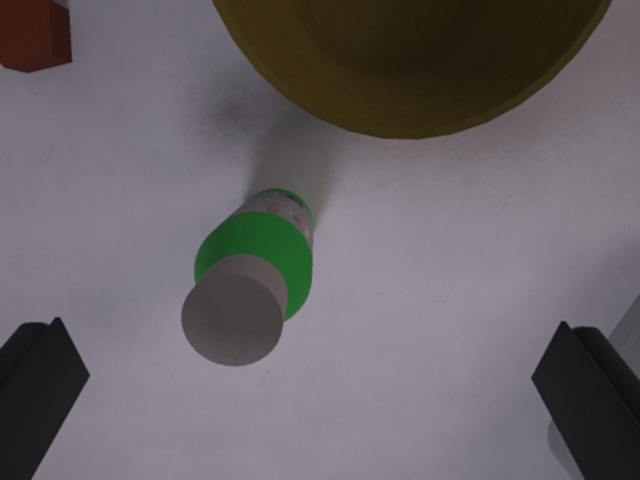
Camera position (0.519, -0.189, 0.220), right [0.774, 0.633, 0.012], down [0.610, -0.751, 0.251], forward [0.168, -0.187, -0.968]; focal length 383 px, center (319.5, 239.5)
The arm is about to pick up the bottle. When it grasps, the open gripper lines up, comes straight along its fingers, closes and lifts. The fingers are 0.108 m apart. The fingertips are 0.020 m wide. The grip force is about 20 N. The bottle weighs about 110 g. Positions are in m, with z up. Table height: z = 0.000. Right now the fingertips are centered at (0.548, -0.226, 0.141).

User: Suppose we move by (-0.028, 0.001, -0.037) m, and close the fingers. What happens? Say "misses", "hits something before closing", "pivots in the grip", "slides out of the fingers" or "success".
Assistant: success

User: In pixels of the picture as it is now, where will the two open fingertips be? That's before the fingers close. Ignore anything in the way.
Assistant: (71, 231) and (419, 235)

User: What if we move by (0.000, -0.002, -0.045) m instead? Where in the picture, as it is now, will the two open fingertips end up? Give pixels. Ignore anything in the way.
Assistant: (152, 283) and (465, 286)

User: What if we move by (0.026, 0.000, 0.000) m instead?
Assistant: (171, 408) and (615, 409)

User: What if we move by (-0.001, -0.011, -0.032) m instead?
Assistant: (118, 316) and (458, 319)

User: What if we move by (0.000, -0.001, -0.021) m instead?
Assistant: (120, 309) and (499, 313)
